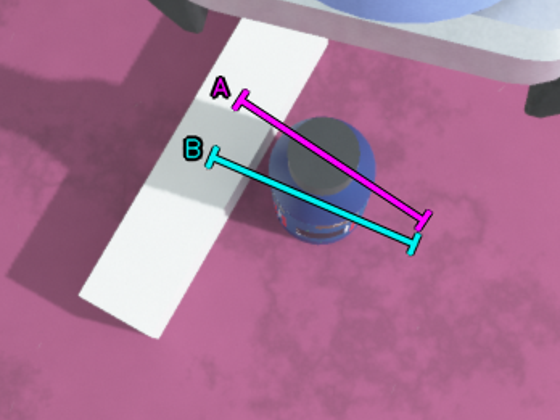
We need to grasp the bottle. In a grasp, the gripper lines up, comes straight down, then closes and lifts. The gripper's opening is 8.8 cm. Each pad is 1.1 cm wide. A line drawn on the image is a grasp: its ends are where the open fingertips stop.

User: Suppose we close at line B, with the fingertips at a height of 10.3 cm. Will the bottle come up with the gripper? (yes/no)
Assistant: no
